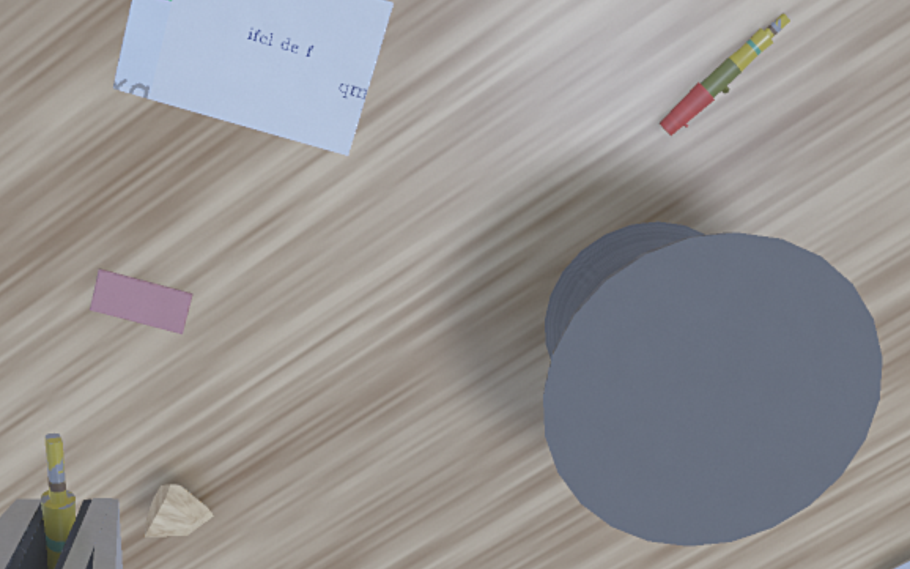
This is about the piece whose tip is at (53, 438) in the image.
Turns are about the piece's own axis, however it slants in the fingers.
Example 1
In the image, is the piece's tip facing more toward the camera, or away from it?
toward
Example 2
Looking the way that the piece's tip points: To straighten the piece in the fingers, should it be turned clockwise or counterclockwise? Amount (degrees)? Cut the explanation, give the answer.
counterclockwise, 19.2°
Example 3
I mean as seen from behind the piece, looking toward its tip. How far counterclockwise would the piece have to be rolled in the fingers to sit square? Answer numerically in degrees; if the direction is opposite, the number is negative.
19.2
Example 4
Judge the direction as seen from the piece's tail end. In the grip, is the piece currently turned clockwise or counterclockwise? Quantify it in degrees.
clockwise, 19.2°
